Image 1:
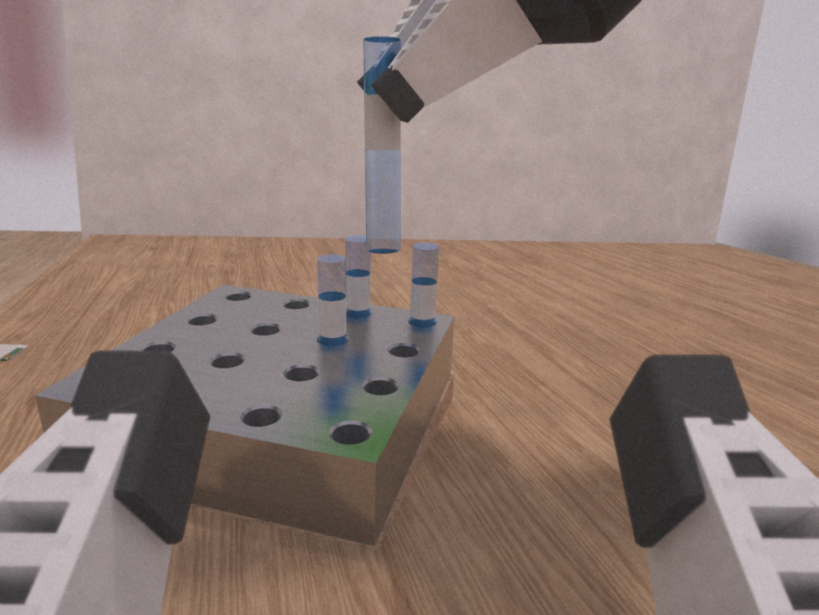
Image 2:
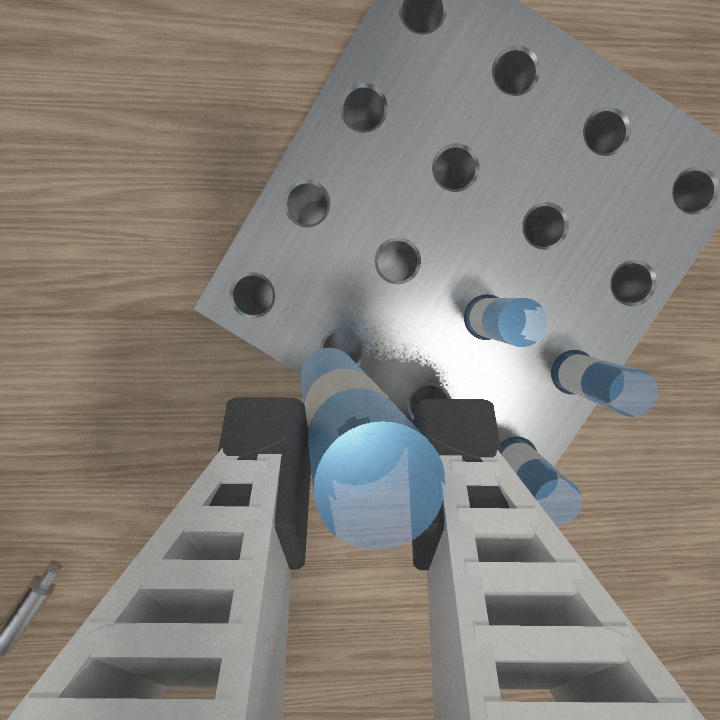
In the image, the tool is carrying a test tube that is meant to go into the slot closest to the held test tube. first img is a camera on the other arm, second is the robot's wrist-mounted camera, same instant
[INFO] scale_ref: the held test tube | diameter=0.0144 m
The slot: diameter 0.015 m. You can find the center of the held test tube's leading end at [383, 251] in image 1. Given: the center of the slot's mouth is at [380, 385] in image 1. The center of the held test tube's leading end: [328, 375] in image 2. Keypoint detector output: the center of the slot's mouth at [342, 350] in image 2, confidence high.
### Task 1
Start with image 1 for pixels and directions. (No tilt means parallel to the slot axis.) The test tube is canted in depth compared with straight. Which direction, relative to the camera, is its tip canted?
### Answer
Toward the camera

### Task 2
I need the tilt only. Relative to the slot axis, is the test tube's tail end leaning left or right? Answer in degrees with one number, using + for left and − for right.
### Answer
1

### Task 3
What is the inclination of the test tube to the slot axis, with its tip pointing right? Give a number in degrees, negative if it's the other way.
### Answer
1

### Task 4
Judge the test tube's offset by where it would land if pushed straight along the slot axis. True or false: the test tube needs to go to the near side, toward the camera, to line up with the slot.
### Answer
False

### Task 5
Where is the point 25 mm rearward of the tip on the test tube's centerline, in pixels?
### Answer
[383, 190]

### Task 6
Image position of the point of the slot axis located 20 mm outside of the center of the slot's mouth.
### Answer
[381, 346]

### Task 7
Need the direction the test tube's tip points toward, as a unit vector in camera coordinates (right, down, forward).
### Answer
[0.00, 0.97, 0.26]

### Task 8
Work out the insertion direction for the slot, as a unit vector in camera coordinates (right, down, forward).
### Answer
[-0.03, 0.93, 0.38]

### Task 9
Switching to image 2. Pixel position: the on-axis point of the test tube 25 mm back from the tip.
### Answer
[336, 392]

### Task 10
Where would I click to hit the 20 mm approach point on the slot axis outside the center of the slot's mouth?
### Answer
[339, 356]

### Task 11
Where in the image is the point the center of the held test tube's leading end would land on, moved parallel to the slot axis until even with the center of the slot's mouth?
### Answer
[339, 350]

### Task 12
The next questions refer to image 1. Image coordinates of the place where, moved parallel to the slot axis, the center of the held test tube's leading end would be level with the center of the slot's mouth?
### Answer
[381, 387]
